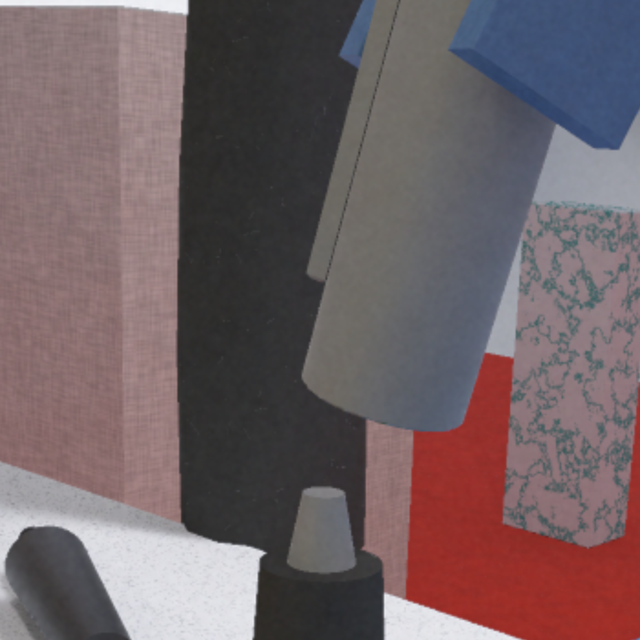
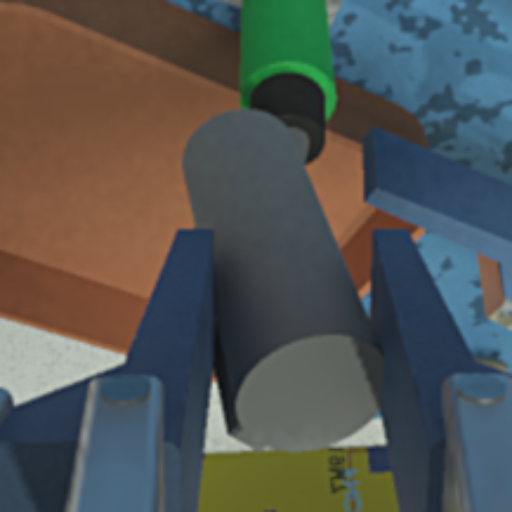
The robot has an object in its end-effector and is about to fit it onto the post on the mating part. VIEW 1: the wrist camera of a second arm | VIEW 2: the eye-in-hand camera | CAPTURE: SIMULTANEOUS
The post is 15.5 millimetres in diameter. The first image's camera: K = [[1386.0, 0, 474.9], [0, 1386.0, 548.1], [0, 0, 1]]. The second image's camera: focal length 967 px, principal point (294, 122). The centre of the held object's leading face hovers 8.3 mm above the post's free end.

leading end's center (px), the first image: (382, 398)
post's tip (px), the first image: (323, 492)
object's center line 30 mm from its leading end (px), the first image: (454, 148)
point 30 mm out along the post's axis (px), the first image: (332, 216)
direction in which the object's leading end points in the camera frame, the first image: [-0.29, 0.88, 0.37]
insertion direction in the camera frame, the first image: [-0.06, 0.95, 0.29]
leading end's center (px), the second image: (239, 158)
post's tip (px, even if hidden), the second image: (290, 171)
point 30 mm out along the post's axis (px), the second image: (295, 298)
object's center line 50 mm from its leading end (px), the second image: (305, 366)
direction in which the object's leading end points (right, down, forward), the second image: [-0.22, -0.51, 0.83]
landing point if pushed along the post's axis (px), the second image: (239, 126)
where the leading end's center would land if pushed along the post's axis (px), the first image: (380, 466)
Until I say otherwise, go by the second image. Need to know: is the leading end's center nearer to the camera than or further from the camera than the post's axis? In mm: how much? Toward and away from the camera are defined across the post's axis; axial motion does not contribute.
nearer, 11.1 mm
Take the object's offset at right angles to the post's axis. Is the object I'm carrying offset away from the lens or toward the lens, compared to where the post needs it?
It's offset toward the lens.
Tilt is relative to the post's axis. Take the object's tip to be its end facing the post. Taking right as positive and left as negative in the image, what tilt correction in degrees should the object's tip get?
11°
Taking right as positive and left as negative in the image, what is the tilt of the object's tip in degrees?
-11°
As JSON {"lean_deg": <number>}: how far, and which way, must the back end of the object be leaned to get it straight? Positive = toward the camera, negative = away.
{"lean_deg": -9}
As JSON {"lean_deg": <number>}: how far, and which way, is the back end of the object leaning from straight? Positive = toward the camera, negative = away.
{"lean_deg": 9}
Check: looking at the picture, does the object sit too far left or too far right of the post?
Too far left
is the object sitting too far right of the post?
no
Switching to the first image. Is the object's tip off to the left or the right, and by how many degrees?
The left, 13°
